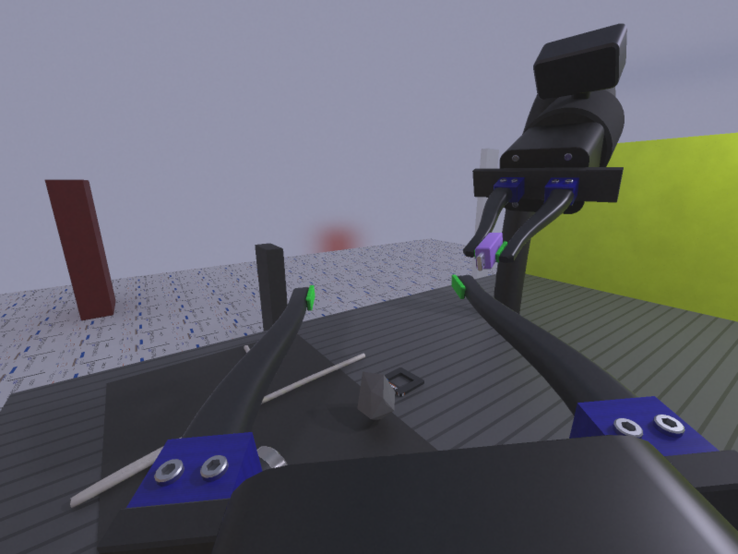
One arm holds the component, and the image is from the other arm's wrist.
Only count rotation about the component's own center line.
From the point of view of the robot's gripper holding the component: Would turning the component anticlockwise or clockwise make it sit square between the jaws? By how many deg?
Anticlockwise, 6°

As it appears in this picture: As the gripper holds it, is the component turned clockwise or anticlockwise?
Anticlockwise
